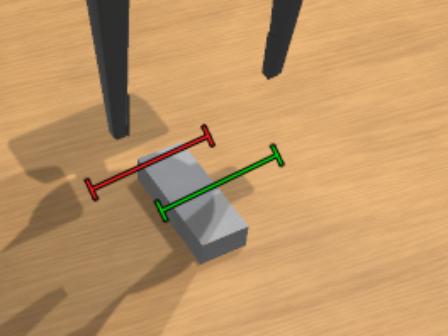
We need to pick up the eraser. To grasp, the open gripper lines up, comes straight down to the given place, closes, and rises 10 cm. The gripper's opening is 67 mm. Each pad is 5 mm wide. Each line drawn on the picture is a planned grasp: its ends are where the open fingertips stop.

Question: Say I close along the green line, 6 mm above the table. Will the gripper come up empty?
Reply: No
